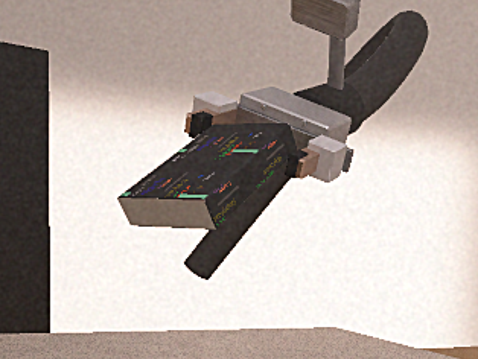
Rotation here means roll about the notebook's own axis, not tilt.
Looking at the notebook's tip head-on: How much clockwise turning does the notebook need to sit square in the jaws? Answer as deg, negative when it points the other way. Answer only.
23.0
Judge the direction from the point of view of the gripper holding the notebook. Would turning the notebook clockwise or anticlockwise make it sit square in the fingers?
anticlockwise
